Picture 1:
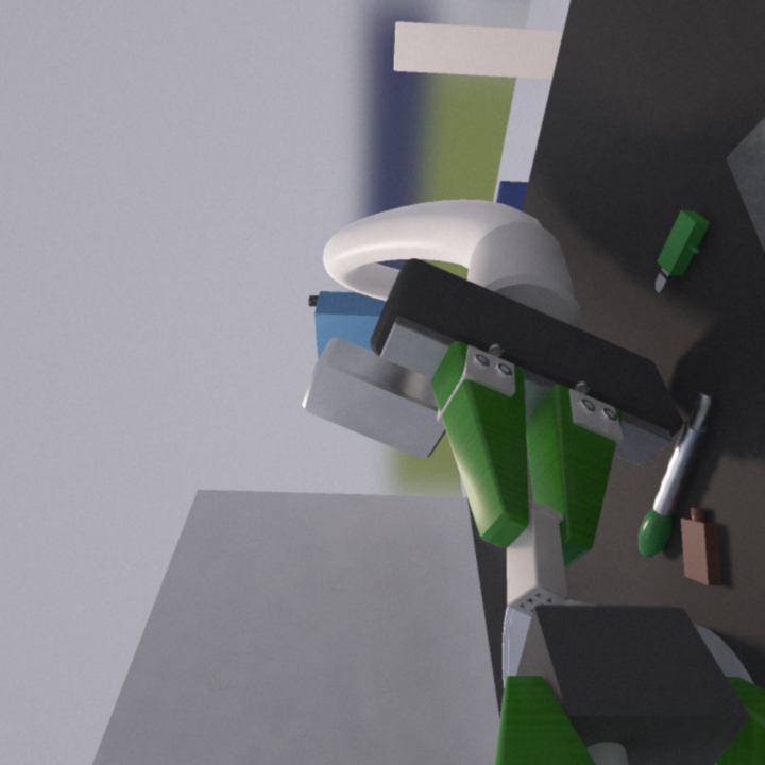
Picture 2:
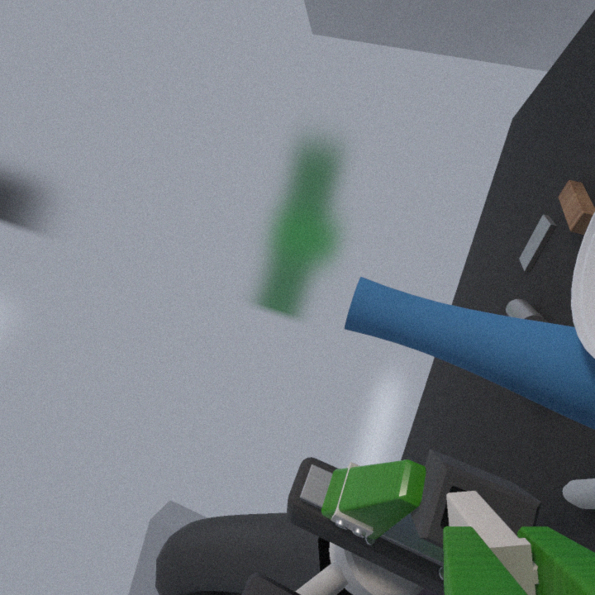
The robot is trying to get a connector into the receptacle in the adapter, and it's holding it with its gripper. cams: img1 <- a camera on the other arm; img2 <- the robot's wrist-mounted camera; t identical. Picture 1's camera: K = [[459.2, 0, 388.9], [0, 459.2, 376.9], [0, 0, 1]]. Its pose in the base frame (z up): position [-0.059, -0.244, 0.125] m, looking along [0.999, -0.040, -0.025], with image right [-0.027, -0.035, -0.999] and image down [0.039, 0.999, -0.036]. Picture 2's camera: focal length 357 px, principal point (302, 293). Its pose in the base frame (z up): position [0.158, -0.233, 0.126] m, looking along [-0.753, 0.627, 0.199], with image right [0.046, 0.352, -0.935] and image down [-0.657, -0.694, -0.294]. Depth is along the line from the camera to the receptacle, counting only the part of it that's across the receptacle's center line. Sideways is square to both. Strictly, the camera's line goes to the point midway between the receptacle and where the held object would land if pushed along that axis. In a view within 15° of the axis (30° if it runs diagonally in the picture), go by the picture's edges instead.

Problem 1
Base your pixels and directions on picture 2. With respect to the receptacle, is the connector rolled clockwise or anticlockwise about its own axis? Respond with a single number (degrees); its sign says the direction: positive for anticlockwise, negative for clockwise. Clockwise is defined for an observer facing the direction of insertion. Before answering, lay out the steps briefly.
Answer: Across its leading end, its midline runs from (447, 514) to (478, 512)
Matched to the receptacle, that would run from (448, 508) to (478, 518)
So it's rolled about 25° anticlockwise
Answer: 25

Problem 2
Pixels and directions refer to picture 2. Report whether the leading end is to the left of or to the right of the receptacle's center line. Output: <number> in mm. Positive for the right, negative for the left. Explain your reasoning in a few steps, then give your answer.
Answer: Leading end at (463, 513), receptacle at (460, 512)
Gap along the axis ≈ 8.9 mm
Pushed straight in, it lands at (454, 501)
Its miss has a component of 5.6 px to the left
Scale that way ≈ 3.54 px/mm
Offset = 5.6 / 3.54 = 1.6 mm
Answer: -1.6

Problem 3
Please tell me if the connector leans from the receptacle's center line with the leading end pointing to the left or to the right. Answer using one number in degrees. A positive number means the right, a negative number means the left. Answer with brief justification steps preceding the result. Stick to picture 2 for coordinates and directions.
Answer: Leading end at (463, 513)
10 mm back along its center line: (481, 537)
If it were straight, that would be at (475, 529)
The difference has a component of 5.9 px to the right
At about 4.3 px/mm, that's 5.9 / 4.3 = 1.4 mm
Its rear end leans asin(1.4 / 10) = 8° that way, so its leading end points to the left
Answer: -8

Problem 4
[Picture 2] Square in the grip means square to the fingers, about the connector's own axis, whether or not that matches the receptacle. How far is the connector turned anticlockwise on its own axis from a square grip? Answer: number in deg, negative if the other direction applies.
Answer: 5

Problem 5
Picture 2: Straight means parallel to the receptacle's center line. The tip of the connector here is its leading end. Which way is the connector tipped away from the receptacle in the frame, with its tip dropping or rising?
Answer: rising

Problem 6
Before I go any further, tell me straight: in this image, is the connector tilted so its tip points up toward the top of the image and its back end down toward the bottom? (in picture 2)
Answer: Yes

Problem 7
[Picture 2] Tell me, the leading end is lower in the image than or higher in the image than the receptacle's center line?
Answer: Higher

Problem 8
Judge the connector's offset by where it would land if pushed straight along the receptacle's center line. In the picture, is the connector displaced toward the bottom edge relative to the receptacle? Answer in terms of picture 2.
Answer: No
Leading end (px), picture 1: (537, 603)
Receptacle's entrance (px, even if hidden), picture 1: (563, 636)
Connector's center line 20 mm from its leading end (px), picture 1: (532, 529)
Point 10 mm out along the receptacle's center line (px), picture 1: (548, 593)
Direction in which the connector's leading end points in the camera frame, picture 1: [-0.19, 0.57, -0.80]
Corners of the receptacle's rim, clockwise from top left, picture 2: (451, 484), (482, 497), (470, 541), (439, 527)
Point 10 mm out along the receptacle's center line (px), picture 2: (471, 527)
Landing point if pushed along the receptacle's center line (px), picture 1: (549, 642)

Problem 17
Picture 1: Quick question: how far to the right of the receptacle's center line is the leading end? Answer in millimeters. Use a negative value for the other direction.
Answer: -3.1

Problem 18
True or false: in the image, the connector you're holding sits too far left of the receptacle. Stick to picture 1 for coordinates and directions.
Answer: True
